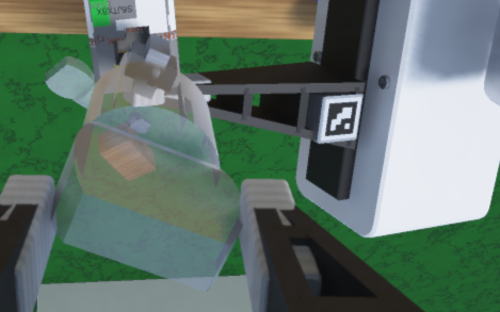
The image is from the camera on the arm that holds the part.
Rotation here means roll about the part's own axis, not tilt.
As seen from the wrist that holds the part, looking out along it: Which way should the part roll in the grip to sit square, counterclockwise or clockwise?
counterclockwise
